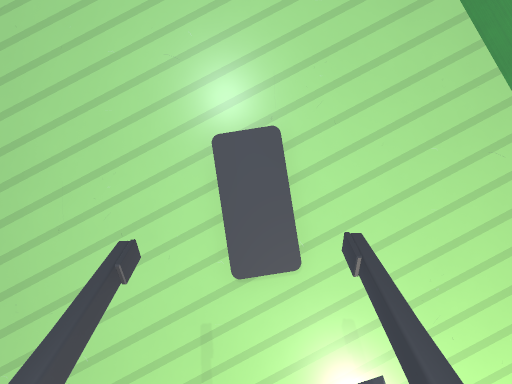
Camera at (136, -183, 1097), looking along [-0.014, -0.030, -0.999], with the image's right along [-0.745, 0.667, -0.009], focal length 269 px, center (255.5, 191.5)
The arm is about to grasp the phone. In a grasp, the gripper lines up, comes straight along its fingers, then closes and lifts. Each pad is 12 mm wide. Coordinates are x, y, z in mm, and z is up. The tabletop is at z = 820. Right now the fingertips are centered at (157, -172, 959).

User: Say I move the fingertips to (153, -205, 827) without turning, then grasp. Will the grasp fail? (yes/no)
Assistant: yes
